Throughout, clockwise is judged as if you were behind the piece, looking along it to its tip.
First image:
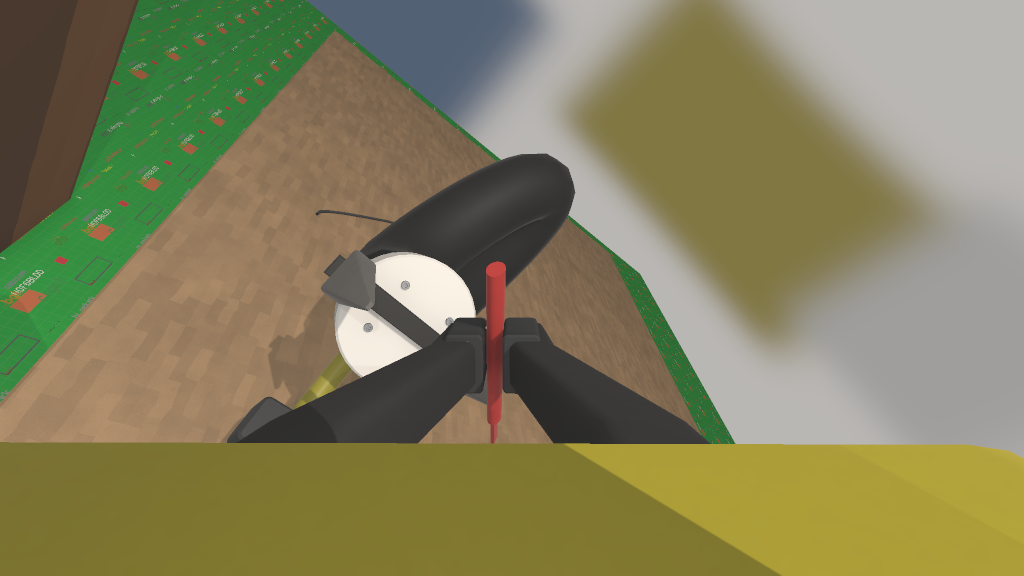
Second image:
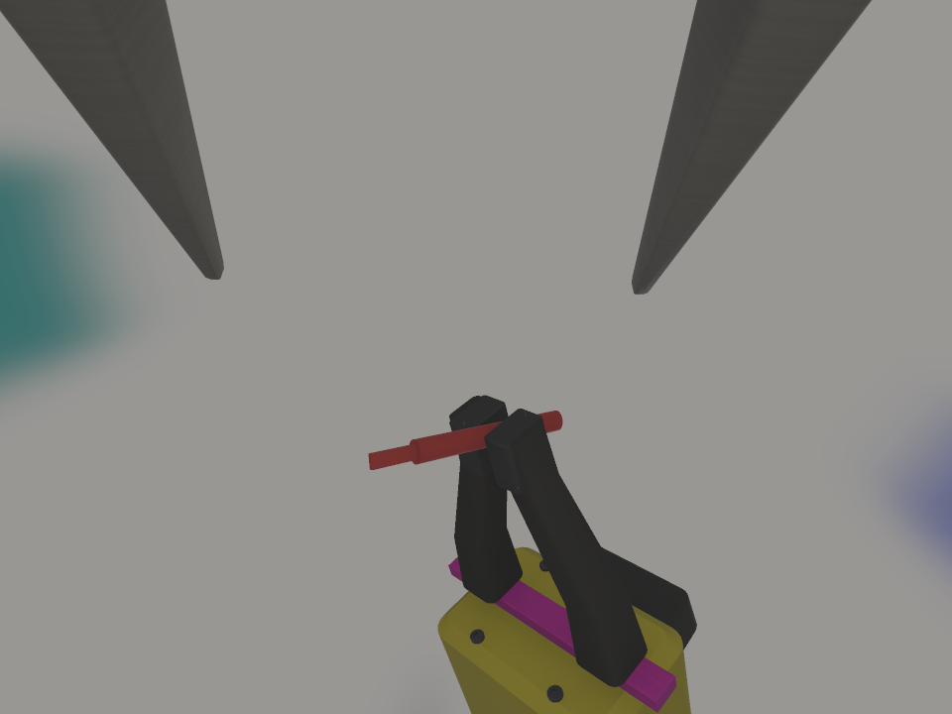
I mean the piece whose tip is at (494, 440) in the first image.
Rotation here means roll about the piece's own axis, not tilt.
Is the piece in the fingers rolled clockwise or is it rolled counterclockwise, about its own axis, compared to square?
clockwise
